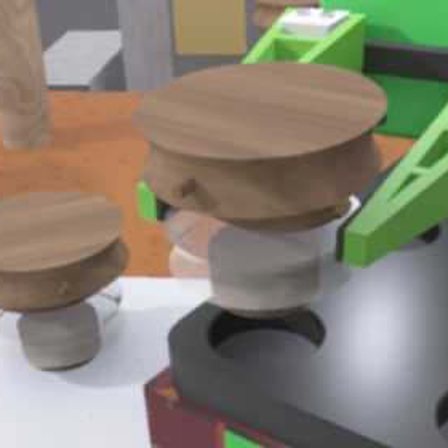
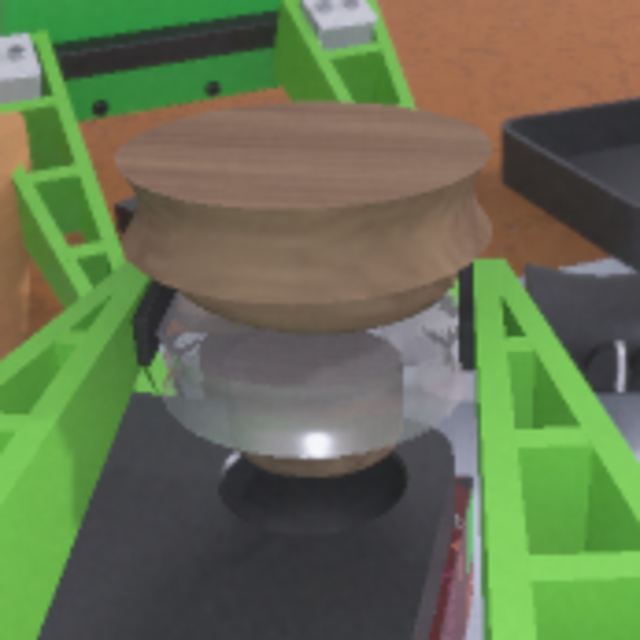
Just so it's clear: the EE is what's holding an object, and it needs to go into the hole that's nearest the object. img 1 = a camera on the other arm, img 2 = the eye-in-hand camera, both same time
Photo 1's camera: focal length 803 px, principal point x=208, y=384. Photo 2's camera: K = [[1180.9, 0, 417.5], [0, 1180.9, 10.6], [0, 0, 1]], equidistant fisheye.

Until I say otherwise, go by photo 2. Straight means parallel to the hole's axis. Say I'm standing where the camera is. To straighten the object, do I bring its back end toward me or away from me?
Toward
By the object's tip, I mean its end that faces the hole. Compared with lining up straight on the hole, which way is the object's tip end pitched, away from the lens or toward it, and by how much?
Toward the lens, 2°
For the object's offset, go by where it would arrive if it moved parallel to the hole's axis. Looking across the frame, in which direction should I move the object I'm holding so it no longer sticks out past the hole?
To the left.
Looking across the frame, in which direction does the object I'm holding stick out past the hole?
To the right.
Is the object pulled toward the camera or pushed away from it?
pulled
